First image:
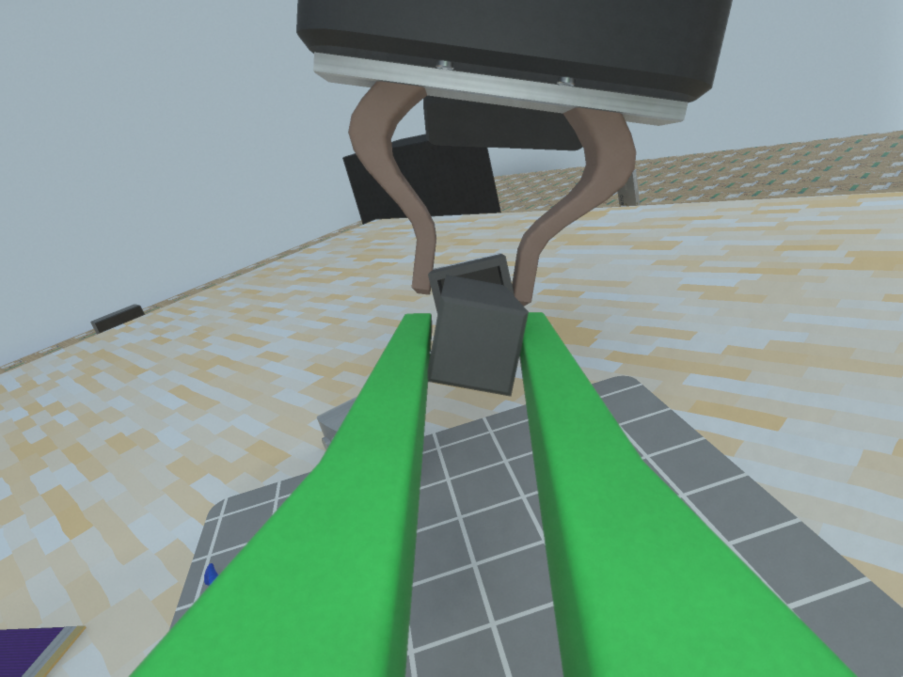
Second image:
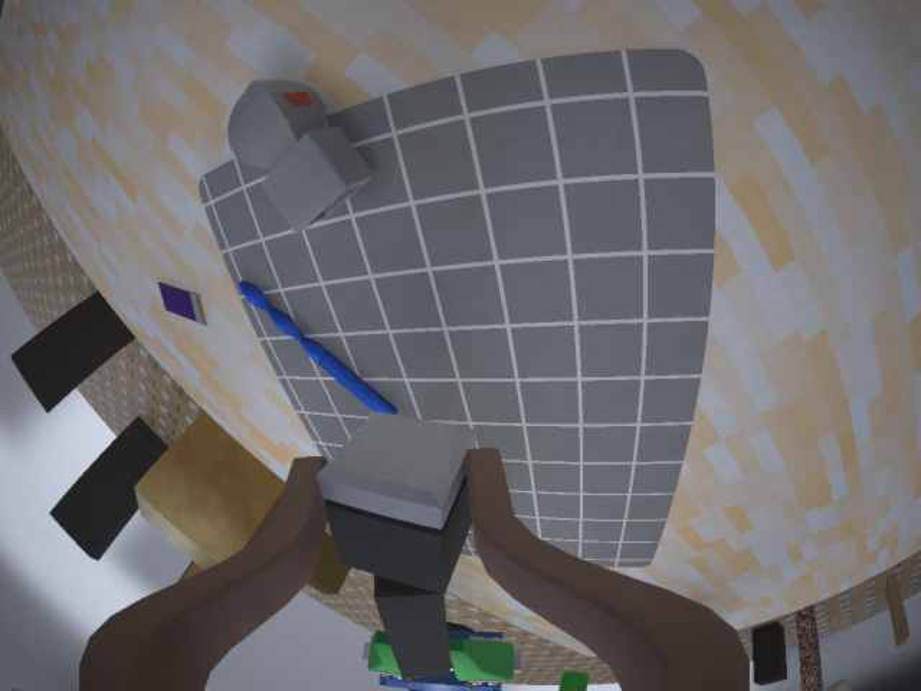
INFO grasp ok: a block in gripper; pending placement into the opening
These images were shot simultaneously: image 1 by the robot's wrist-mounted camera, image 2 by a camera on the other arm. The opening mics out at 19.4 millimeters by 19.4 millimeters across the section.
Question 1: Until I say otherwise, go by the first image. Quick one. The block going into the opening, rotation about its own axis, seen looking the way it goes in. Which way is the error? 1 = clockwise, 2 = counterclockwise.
1

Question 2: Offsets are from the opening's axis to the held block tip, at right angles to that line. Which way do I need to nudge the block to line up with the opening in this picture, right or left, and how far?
Right, 1.8 mm

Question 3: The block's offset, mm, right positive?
-1.8 mm

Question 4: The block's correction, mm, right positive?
1.8 mm

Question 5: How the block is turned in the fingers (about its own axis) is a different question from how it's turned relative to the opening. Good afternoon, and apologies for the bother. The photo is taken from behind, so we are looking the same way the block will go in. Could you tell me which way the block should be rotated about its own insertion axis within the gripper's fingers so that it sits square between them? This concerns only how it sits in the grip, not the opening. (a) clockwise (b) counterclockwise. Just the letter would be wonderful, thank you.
b

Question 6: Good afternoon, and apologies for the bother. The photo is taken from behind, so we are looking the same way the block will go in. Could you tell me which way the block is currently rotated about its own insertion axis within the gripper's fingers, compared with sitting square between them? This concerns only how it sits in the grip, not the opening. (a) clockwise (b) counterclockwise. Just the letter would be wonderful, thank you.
a
